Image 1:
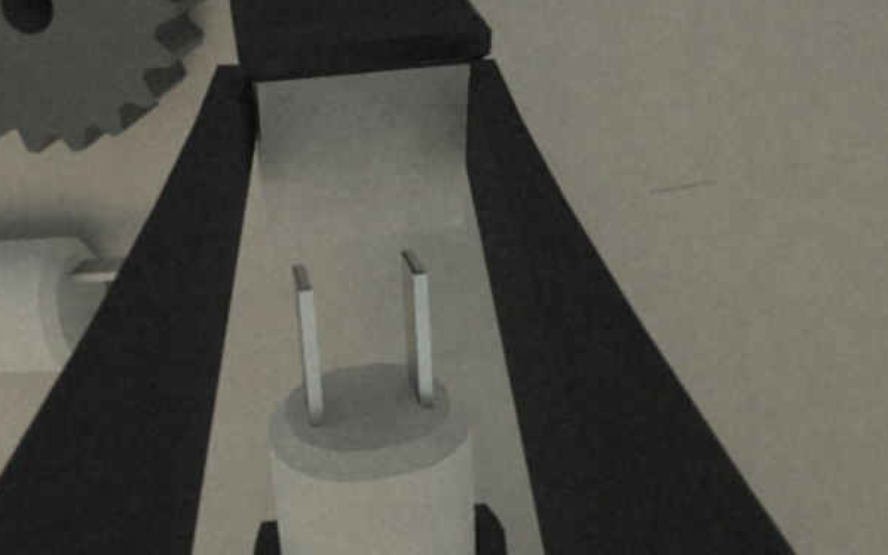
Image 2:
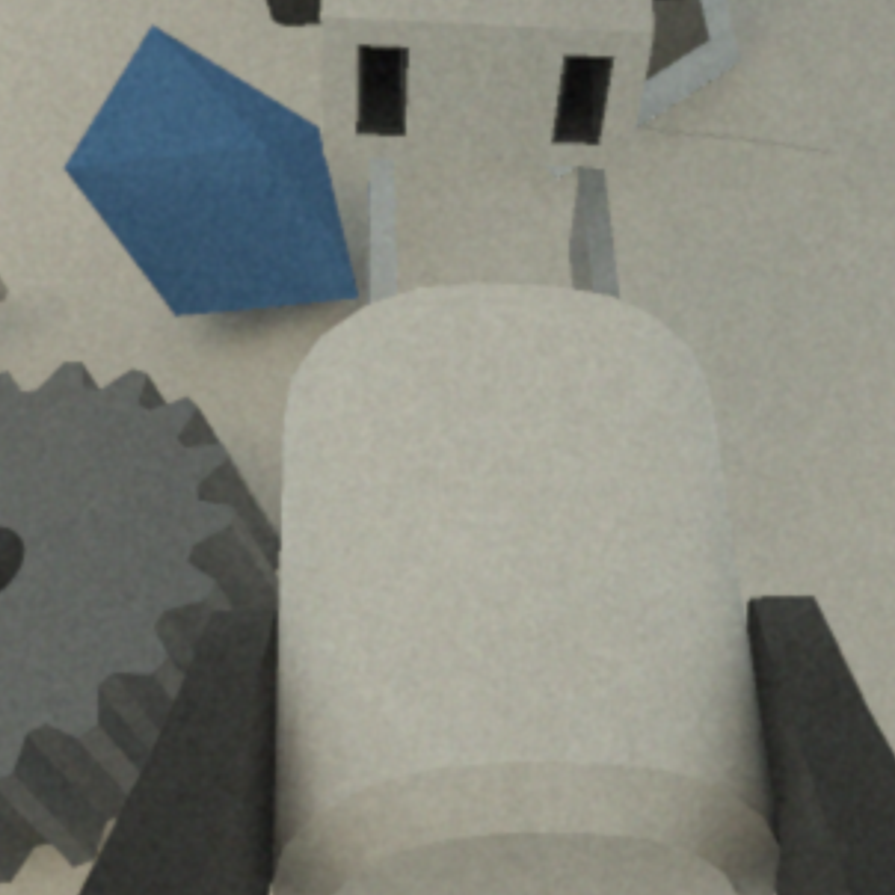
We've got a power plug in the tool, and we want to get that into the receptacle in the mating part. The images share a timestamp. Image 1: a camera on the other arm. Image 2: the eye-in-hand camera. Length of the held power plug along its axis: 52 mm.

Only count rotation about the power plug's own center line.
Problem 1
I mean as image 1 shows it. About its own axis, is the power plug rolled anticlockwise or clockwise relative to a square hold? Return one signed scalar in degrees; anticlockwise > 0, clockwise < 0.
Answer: 6.1
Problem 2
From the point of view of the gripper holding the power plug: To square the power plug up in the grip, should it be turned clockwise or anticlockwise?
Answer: Anticlockwise
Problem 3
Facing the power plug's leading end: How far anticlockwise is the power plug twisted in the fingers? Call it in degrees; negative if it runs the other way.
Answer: 6.1
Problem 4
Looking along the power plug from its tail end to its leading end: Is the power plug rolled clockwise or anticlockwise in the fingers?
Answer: Clockwise
